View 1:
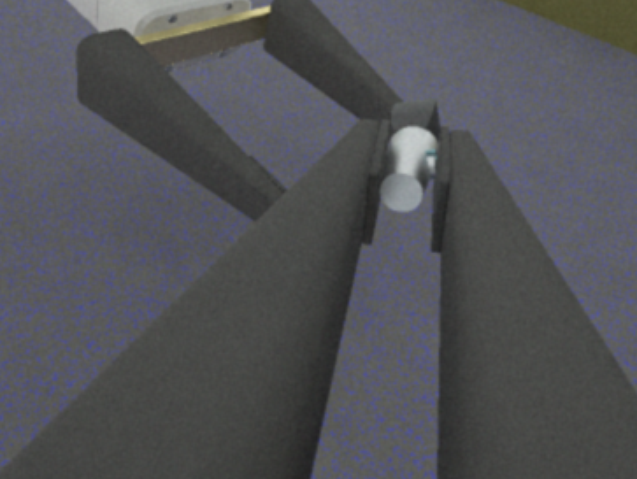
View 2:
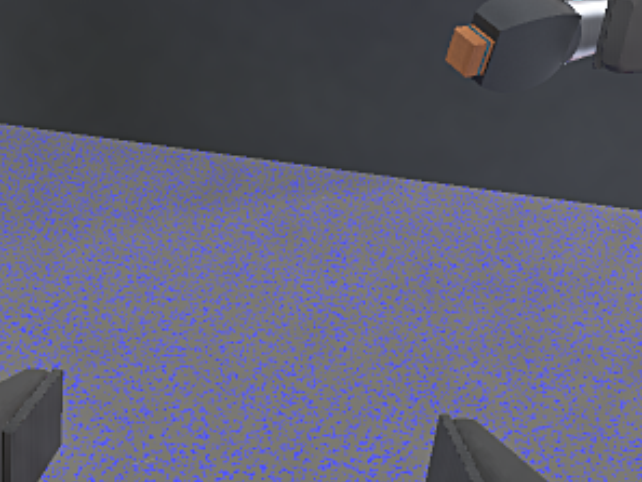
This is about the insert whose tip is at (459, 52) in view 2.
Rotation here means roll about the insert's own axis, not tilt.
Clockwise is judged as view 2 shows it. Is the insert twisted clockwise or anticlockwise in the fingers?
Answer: clockwise

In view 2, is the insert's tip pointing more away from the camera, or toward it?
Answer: toward
